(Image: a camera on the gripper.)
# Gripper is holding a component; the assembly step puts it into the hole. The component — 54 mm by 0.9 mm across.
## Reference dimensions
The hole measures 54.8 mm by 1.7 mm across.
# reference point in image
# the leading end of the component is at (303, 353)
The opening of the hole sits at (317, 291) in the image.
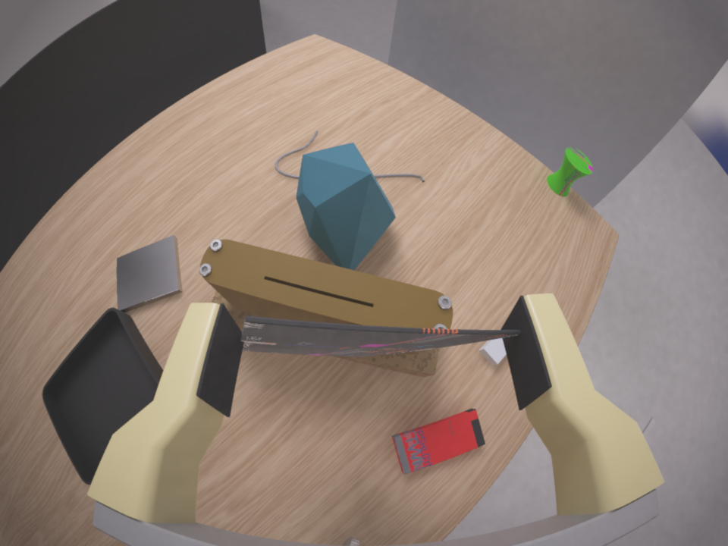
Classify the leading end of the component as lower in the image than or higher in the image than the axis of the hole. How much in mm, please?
Lower, 31.2 mm
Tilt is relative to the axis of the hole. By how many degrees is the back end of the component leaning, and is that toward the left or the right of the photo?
19.3°, toward the right.
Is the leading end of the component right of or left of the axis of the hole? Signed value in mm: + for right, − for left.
-3.5
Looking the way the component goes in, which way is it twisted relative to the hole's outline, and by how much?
Counterclockwise, 14.6°
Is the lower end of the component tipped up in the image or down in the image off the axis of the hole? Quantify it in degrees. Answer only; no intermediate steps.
Up, 4.4°
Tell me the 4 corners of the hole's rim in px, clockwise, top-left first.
(266, 276), (372, 303), (371, 307), (264, 279)
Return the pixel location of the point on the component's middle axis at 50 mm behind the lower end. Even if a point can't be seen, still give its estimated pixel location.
(344, 346)
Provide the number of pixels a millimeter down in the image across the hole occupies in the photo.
2.0
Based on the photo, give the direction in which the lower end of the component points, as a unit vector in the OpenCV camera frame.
[-0.40, 0.28, 0.87]
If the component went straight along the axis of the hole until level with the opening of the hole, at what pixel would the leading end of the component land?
(306, 356)
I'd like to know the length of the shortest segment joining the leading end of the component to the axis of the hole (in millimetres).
31.4 mm
